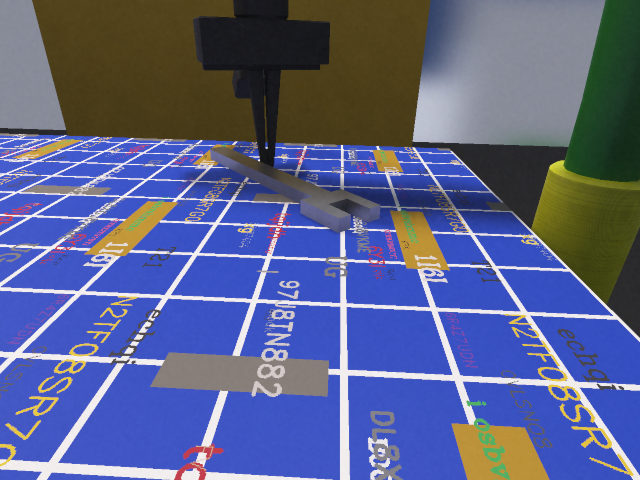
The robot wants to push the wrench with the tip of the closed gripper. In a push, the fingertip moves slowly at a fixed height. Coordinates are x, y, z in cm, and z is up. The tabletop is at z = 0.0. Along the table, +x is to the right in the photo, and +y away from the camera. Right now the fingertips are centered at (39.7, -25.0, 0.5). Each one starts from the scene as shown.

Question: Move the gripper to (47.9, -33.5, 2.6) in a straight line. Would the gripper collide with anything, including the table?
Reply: No.

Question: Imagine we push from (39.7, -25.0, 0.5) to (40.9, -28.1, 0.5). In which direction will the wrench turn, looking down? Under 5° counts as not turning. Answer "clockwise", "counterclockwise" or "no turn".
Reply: no turn

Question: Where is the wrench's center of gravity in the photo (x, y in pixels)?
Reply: (279, 181)
